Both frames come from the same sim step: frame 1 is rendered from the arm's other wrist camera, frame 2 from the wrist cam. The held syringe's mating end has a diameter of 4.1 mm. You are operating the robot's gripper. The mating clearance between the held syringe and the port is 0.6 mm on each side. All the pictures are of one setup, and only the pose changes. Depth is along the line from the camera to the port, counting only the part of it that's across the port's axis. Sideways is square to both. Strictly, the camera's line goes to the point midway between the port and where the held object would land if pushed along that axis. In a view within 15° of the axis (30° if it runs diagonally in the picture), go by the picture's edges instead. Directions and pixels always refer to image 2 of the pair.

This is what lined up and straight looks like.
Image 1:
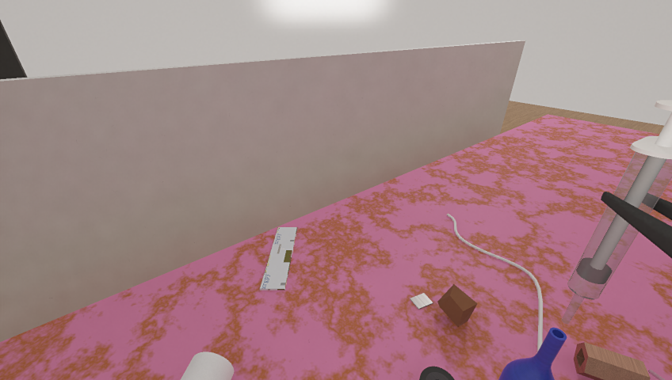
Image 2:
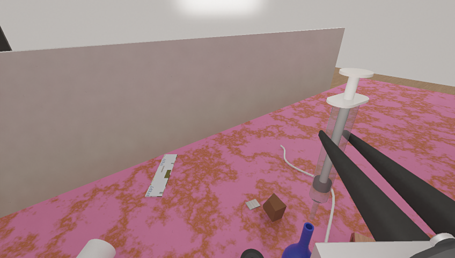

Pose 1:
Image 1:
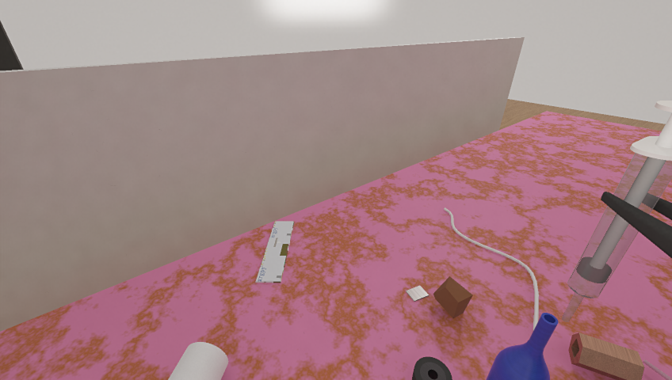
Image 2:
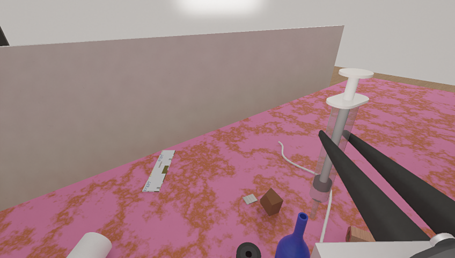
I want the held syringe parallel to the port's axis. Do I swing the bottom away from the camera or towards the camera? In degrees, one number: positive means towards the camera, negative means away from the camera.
0.9
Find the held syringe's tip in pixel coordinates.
(312, 217)
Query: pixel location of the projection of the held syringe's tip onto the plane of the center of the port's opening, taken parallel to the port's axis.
(311, 219)
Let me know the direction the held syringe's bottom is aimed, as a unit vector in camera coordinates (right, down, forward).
[0.02, 0.87, 0.49]

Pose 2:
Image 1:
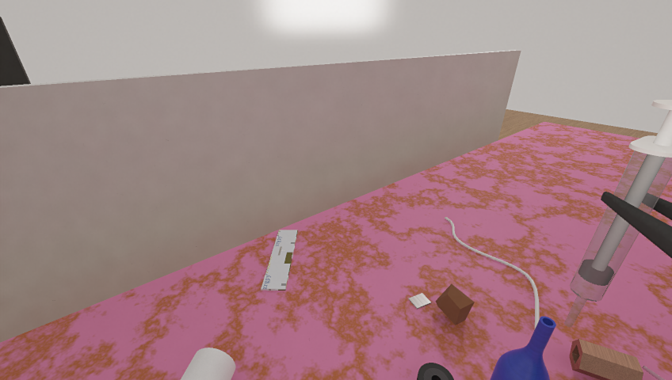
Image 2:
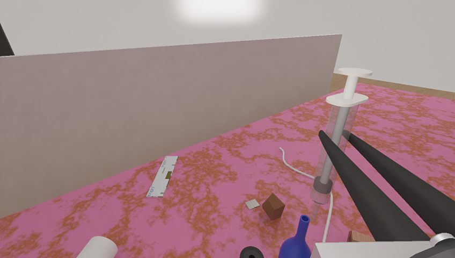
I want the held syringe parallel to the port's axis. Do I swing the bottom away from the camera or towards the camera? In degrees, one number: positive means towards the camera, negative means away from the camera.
0.0
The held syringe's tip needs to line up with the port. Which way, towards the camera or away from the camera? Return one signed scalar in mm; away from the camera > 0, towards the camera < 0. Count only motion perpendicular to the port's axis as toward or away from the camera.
9.0
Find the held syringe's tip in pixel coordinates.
(312, 220)
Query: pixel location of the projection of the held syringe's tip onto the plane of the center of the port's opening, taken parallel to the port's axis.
(310, 229)
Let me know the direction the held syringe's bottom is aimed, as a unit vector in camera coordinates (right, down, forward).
[0.01, 0.89, 0.46]

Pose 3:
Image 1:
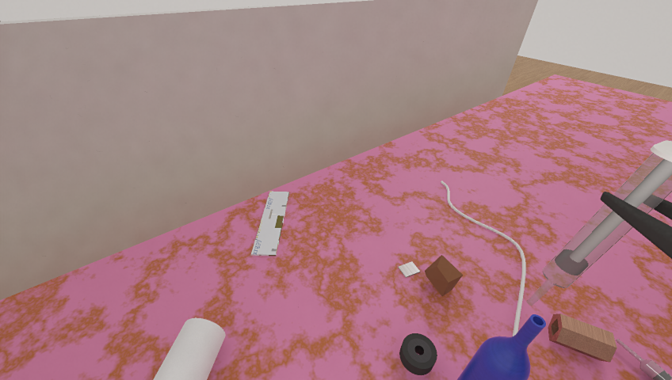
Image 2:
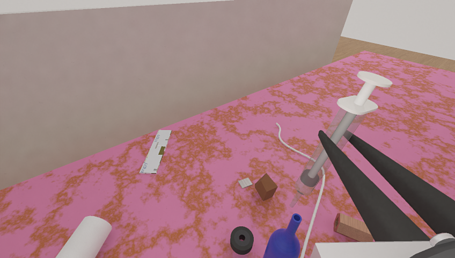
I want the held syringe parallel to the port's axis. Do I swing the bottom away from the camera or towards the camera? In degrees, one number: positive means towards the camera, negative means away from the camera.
-4.7
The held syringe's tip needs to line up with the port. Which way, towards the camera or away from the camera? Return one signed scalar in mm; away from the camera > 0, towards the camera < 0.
-2.8
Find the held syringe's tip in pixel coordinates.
(291, 205)
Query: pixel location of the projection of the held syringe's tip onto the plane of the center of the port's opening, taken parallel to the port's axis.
(289, 210)
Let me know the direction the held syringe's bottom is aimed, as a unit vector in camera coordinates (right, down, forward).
[-0.16, 0.78, 0.60]

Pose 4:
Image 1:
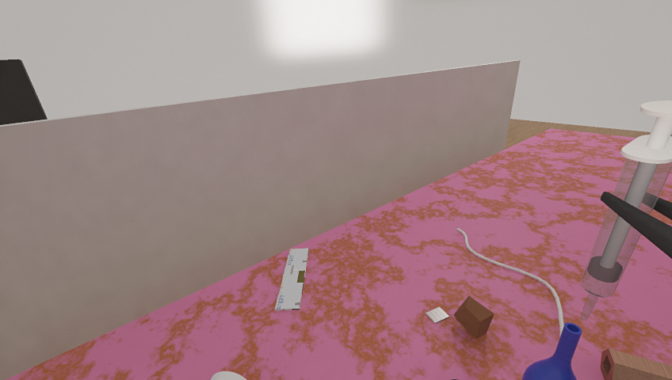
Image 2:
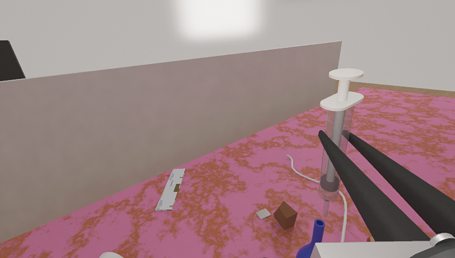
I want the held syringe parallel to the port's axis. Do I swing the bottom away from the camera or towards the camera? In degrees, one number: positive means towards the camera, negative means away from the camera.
7.9
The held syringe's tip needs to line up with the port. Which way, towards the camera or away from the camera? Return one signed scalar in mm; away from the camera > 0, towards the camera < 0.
0.8
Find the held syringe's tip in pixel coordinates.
(324, 216)
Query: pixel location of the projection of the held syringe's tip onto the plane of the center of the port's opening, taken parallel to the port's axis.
(323, 224)
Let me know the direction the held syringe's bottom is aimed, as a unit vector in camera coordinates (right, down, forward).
[0.15, 0.86, 0.49]

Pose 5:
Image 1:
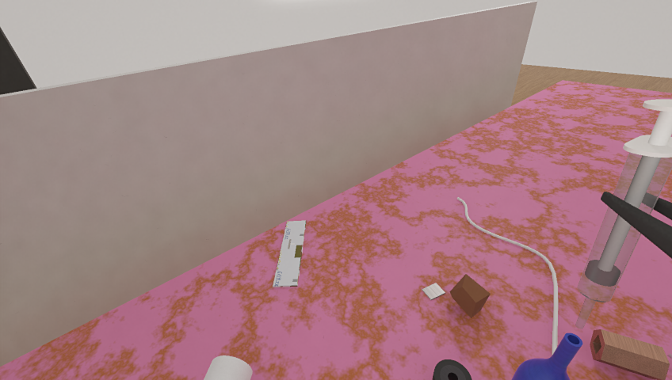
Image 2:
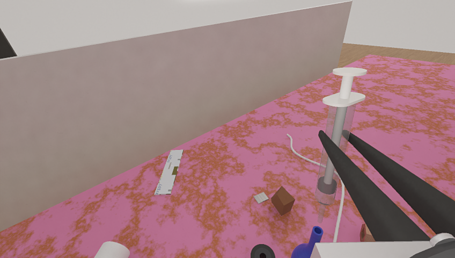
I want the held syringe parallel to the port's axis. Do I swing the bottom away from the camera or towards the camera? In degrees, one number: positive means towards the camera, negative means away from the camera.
-5.7
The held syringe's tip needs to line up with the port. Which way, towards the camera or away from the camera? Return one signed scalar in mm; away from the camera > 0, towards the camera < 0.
-1.0
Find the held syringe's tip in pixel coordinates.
(319, 221)
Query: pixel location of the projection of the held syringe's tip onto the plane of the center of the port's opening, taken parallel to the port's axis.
(317, 229)
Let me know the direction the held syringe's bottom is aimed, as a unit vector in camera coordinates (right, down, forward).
[0.07, 0.89, 0.44]
